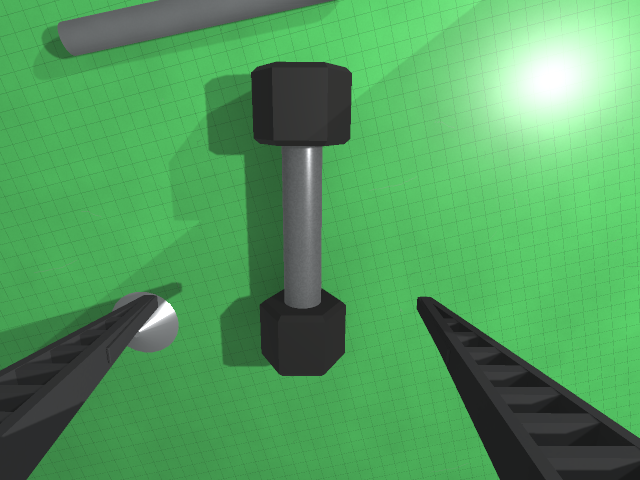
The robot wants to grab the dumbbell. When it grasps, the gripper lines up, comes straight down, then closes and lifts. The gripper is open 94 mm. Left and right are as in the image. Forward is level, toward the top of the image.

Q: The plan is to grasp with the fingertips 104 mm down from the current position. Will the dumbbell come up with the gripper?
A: No
